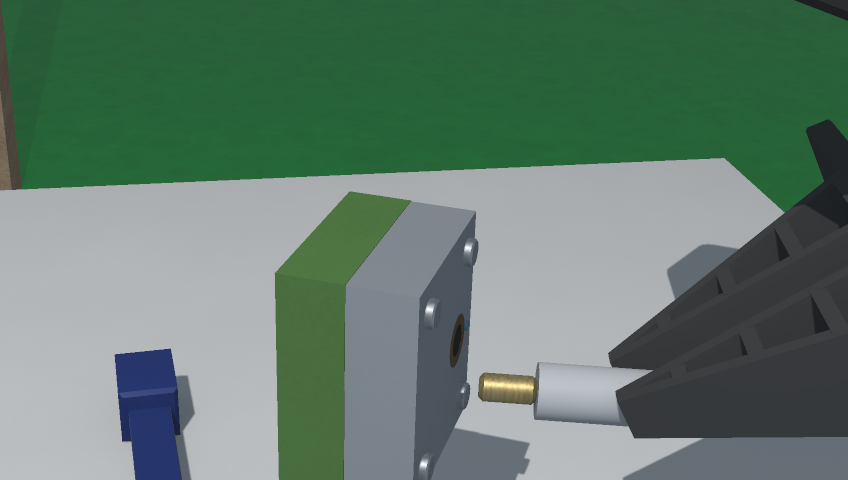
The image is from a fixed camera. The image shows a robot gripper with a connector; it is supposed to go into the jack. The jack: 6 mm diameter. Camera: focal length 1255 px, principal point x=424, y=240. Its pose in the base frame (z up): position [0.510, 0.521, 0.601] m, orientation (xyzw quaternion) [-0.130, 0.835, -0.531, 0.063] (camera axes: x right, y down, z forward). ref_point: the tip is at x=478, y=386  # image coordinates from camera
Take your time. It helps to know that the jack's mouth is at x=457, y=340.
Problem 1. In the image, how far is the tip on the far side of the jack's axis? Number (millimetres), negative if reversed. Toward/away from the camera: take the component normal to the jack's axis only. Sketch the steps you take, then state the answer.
Tip at x=478, y=386, jack at x=457, y=340
Gap along the axis ≈ 1.8 mm
Pushed straight in, it lands at x=469, y=384
Its miss has a component of 20.1 px farther from the camera
Scale that way ≈ 1.07 px/mm
Offset = 20.1 / 1.07 = 18.8 mm
Final answer: 18.8

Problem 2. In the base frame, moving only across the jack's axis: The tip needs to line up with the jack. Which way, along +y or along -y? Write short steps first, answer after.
Move down in the image ≈ -7.6 mm, along [0.00, 0.52, -0.85]
Move farther from the camera ≈ -18.8 mm, along [0.00, -0.85, -0.52]
y: -7.6 × 0.52 + -18.8 × -0.85 = 12.0 mm
Final answer: +y

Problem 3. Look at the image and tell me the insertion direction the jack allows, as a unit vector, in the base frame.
[1.00, 0.00, 0.00]

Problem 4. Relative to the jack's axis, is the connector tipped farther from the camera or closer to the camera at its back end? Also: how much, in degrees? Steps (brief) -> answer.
If it were straight, the connector would be seen about 79° from end-on
It's seen about 92° from end-on
Its back end leans 92 - 79 = 13° farther from the camera, so its tip points closer to the camera
Final answer: 13 deg farther

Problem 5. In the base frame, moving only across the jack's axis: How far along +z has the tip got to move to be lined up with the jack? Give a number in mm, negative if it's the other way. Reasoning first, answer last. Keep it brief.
Move down in the image ≈ -7.6 mm, along [0.00, 0.52, -0.85]
Move farther from the camera ≈ -18.8 mm, along [0.00, -0.85, -0.52]
z: -7.6 × -0.85 + -18.8 × -0.52 = 16.2 mm
Final answer: 16.2

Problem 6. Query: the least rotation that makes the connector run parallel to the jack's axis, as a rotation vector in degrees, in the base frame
[0, 1, -14]

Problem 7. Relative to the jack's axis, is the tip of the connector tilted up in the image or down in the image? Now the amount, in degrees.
6 deg down

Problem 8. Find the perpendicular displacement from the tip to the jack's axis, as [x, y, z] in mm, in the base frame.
[0.0, 12.0, 16.3]

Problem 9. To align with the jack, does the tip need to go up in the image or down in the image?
up
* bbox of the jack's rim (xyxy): [452, 323, 461, 356]
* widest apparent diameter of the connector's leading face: 20 px
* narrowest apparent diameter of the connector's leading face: 1 px
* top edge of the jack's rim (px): x=460, y=323
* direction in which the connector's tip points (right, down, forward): [-1.00, -0.07, 0.02]
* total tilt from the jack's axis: 14 deg
